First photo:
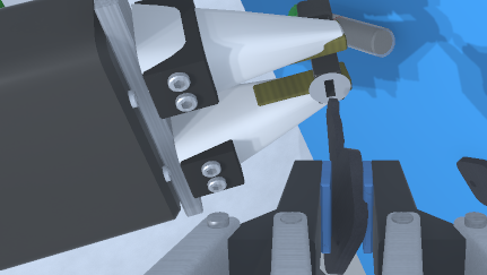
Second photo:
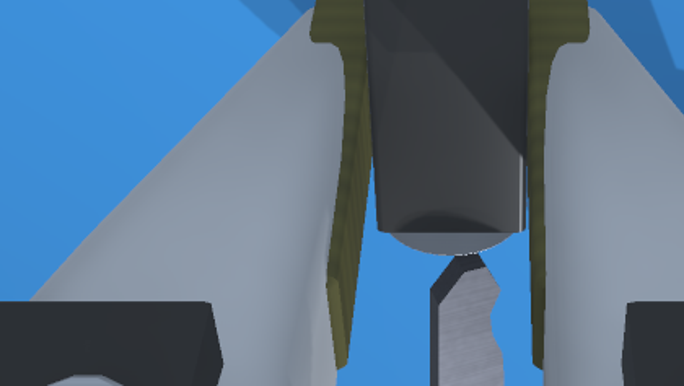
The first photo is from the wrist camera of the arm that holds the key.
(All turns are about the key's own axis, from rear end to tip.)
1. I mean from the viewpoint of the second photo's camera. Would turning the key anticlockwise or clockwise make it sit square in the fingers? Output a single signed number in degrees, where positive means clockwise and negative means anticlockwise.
+17

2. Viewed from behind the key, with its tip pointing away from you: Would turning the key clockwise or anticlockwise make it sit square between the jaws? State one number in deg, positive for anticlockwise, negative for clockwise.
+17

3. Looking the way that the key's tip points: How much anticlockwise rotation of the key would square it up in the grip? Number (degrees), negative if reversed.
+17

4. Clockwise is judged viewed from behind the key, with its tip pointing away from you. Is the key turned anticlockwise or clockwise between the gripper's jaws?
clockwise
